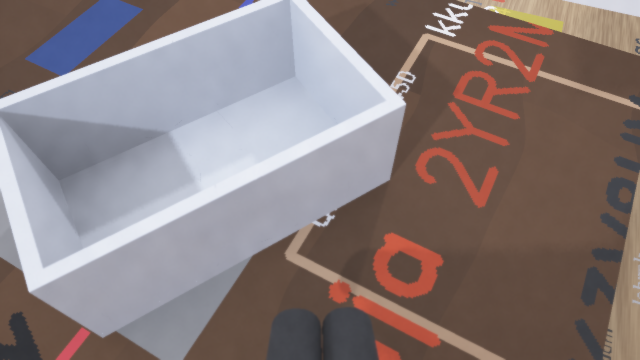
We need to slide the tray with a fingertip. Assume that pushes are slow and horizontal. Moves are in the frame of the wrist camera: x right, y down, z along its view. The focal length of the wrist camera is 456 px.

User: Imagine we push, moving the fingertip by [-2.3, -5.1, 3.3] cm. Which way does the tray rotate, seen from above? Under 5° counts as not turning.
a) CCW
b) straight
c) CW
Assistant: a

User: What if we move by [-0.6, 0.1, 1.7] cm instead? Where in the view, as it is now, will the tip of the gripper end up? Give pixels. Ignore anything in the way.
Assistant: [301, 309]

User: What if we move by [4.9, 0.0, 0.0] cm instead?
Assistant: [519, 326]

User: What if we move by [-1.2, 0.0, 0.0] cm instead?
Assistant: [271, 326]

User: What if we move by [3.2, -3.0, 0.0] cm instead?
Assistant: [449, 205]
